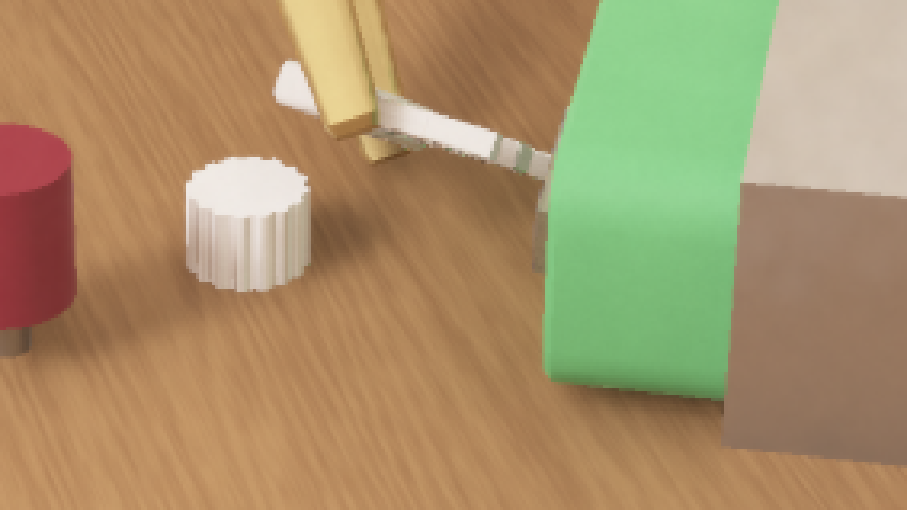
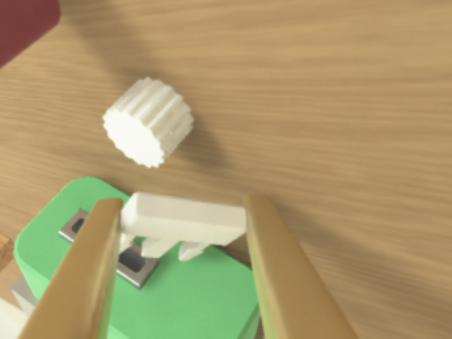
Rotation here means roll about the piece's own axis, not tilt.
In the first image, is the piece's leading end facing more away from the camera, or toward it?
toward

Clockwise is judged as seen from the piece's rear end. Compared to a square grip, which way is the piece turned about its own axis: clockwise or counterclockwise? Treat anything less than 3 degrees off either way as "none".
none

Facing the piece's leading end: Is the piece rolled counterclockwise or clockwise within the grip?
counterclockwise
